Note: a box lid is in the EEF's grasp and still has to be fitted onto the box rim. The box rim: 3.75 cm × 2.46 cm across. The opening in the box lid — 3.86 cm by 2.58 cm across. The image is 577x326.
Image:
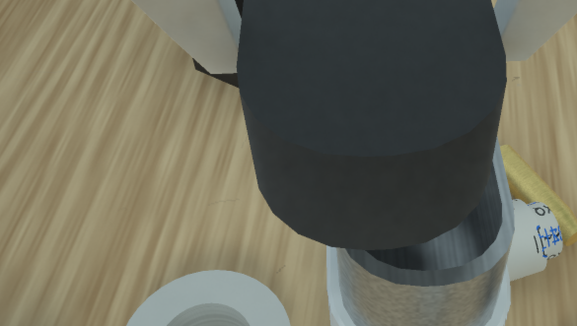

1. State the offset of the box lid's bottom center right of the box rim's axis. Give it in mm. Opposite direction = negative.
-7.1

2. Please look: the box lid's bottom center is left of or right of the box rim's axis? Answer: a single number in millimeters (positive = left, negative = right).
7.1

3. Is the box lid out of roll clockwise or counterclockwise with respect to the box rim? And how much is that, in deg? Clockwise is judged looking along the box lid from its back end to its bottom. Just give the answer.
0 deg

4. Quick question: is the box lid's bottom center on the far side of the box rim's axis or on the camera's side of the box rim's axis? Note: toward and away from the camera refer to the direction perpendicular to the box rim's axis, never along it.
Far side

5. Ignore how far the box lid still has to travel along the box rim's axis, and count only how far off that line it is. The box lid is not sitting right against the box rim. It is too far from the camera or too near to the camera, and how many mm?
Too far from the camera, by 1.8 mm.

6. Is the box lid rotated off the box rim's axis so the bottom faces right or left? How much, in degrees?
0 deg

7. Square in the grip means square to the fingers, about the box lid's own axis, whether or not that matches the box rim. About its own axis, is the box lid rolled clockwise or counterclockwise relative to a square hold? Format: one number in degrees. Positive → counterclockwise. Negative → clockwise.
0

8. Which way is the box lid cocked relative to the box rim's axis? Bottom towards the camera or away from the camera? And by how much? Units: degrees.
0 deg

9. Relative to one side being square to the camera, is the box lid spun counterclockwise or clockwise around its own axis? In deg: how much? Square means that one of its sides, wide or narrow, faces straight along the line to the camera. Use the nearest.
2 deg counterclockwise
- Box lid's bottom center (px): [369, 114]
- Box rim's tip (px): [418, 168]
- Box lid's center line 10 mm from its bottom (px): [368, 61]
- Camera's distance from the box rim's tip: 10.6 cm
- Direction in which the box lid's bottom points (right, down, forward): [0.02, 0.69, 0.72]
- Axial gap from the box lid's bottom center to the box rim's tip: 9.4 mm
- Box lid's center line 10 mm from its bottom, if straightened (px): [368, 61]
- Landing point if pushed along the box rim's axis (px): [369, 157]
